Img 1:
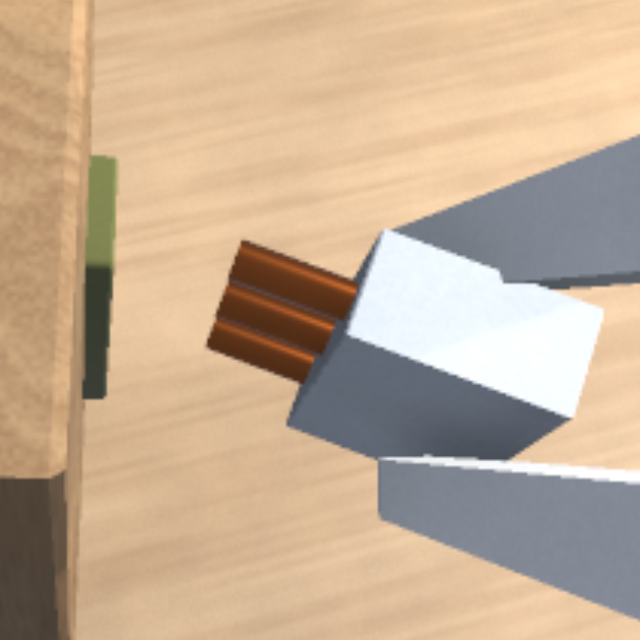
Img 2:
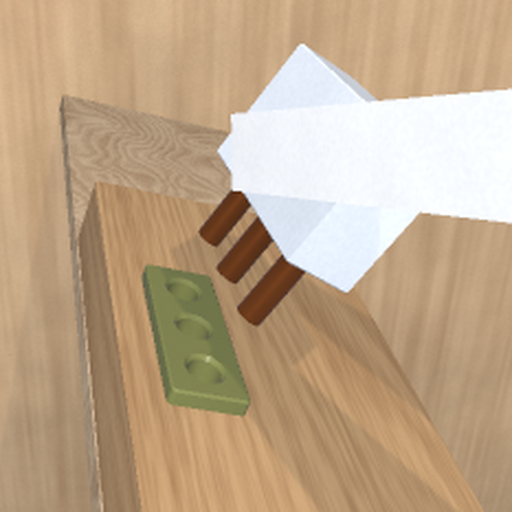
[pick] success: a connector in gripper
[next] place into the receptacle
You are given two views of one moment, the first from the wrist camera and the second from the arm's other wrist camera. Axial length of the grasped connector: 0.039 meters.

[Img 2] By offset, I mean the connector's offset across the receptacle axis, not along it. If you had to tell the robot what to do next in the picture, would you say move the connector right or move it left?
I'd say move it left.
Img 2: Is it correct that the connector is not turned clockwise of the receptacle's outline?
Yes
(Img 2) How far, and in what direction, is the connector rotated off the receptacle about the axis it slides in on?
5.7 degrees counterclockwise
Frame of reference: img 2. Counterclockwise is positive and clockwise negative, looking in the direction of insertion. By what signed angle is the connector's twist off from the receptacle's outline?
+5.7°
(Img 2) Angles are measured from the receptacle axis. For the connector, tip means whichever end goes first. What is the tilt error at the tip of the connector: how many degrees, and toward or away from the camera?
9.7° toward the camera
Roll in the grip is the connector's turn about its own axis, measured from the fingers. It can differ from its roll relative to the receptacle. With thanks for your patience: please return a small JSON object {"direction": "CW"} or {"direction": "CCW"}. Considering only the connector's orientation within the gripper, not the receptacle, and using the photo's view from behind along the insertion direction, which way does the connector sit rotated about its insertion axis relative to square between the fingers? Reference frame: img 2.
{"direction": "CW"}
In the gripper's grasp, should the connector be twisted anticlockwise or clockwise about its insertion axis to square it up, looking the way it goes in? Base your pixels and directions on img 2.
Anticlockwise
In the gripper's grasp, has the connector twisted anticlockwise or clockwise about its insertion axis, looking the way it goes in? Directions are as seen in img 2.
Clockwise
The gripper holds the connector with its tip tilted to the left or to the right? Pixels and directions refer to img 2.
The tip is tilted to the left.
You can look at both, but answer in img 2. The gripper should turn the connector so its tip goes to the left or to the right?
So the tip goes to the right.
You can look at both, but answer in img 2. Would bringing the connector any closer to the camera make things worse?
Yes
